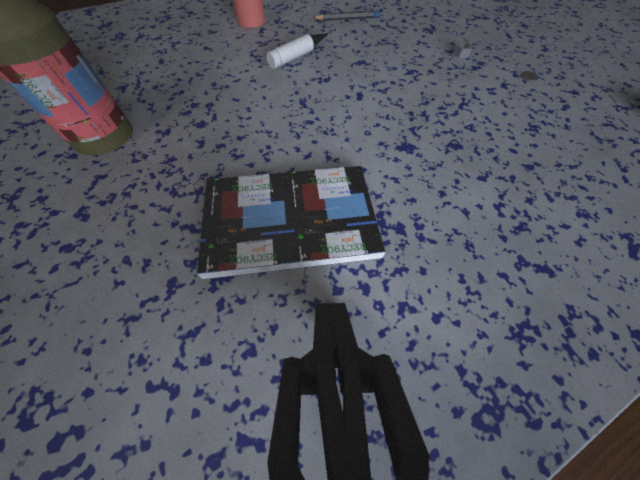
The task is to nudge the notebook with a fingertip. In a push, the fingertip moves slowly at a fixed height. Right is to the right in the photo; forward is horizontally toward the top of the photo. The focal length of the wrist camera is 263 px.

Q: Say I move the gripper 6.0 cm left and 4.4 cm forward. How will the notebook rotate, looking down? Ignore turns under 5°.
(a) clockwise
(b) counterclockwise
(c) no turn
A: a

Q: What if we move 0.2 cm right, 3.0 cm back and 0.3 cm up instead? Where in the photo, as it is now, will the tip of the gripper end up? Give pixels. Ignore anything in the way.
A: (335, 364)
